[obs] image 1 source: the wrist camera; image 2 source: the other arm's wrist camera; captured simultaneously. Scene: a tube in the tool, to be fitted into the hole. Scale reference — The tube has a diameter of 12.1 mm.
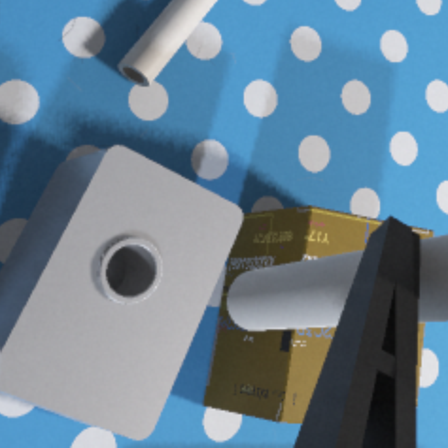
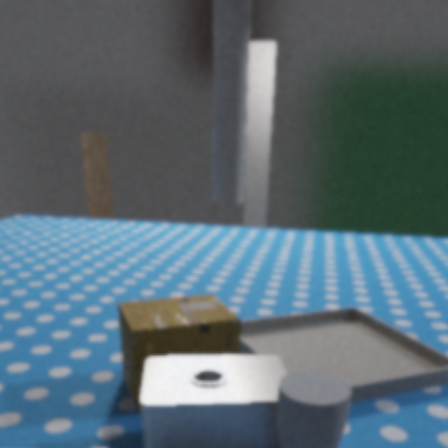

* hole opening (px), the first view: [131, 270]
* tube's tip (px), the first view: [254, 299]
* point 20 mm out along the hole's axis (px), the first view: [161, 269]
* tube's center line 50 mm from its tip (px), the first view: [367, 286]
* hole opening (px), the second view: [208, 376]
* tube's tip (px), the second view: [227, 201]
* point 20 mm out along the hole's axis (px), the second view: [208, 335]
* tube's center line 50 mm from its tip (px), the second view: [231, 50]
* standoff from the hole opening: 77.2 mm
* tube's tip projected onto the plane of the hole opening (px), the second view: [224, 375]
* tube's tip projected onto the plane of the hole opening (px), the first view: [118, 296]
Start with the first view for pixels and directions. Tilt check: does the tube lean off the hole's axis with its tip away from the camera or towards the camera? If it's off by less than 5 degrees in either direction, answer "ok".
away
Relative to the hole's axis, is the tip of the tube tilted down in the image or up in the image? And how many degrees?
down, 3 degrees
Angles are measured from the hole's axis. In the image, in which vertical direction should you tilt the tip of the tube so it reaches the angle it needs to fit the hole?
Up
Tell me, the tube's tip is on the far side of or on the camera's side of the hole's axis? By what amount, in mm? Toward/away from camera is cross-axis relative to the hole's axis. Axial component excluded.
camera's side, 3.1 mm
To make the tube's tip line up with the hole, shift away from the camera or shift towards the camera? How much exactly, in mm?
away, 3.1 mm
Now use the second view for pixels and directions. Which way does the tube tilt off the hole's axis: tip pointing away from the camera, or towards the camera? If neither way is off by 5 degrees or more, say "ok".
away
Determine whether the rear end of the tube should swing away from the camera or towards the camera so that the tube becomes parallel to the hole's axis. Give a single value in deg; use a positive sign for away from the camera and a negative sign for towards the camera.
+7
